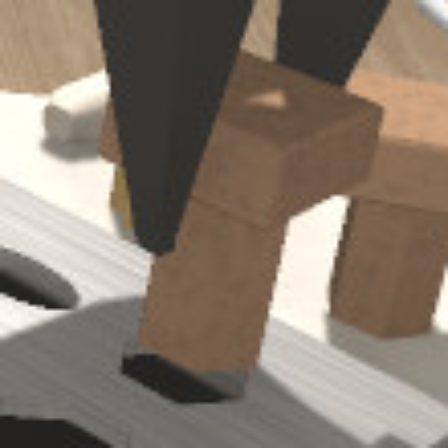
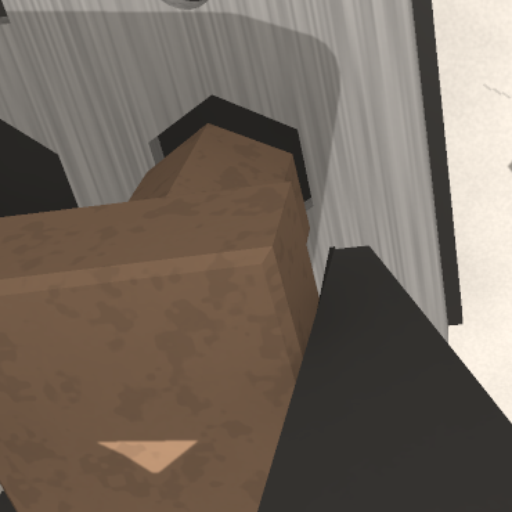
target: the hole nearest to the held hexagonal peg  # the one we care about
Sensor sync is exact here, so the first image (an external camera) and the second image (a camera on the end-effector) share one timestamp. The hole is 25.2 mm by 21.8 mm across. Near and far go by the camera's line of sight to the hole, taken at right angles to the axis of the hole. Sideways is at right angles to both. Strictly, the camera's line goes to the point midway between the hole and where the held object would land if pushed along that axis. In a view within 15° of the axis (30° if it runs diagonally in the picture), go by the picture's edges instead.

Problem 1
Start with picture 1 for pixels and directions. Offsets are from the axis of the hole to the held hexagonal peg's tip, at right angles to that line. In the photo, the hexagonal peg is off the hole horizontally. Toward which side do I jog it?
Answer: The left side
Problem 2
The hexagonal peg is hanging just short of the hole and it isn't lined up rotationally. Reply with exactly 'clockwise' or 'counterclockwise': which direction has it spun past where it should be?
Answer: counterclockwise
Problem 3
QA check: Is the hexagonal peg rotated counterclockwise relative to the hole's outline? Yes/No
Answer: Yes
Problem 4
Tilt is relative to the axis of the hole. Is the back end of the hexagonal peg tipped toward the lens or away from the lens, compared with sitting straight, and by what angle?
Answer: Away from the lens, 1.7°
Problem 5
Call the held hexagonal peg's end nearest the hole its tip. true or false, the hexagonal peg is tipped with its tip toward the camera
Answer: true
